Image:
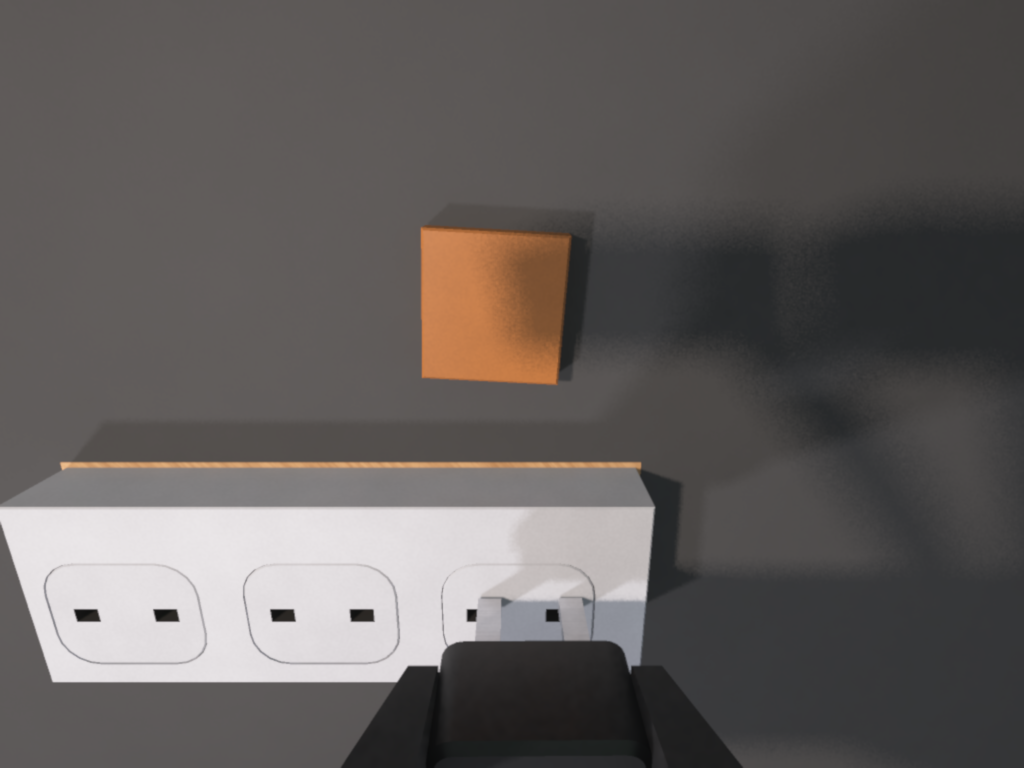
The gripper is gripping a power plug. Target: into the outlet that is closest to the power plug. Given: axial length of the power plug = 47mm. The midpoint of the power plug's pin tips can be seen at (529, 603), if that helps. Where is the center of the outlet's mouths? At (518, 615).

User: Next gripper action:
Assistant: Move the power plug 3.3 mm left and 4.3 mm farther from the camera. Then guide it straight in.
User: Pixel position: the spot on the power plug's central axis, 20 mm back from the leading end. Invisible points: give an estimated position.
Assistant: (533, 661)
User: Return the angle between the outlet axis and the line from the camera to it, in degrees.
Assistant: 41
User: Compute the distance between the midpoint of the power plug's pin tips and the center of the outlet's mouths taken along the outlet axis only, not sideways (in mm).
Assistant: 0.3
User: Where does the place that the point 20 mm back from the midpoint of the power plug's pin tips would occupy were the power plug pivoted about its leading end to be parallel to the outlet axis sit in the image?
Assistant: (532, 660)
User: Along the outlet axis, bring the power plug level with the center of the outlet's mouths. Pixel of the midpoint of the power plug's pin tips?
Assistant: (529, 602)
